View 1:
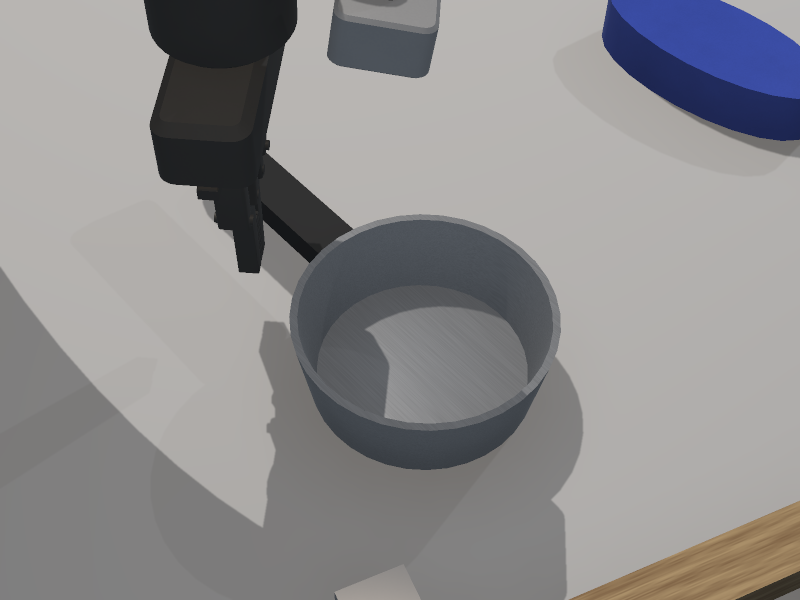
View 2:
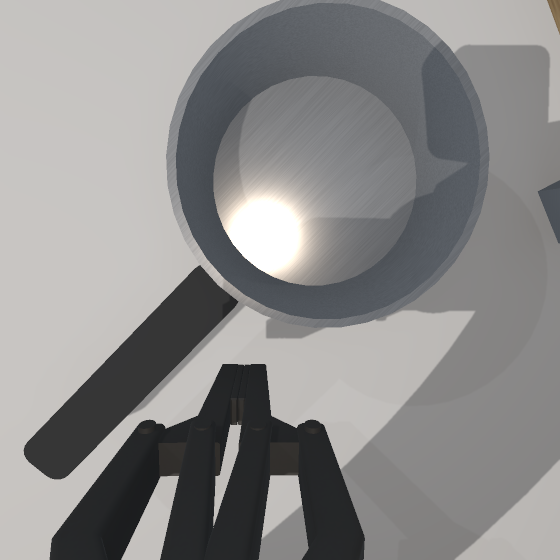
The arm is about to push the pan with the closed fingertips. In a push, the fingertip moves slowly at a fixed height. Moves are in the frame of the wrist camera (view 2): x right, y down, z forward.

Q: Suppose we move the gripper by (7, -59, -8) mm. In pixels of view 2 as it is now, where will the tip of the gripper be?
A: (260, 232)

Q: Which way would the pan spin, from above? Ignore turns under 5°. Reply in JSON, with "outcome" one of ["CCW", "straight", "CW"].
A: {"outcome": "CW"}
